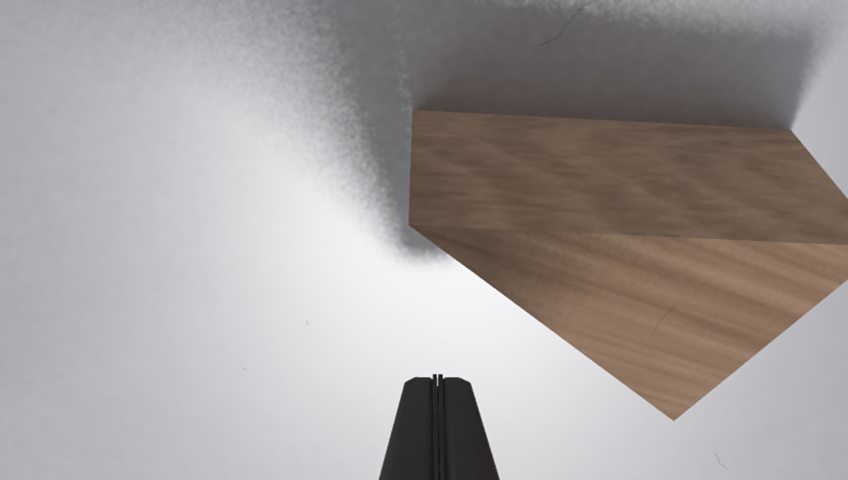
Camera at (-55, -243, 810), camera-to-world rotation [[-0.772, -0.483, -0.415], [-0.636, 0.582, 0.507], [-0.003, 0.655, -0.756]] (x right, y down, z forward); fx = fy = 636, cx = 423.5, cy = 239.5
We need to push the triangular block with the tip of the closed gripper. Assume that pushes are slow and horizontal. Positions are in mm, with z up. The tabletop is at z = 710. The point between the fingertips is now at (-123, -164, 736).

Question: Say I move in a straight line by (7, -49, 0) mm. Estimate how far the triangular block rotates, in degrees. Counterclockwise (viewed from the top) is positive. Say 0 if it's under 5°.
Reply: -43
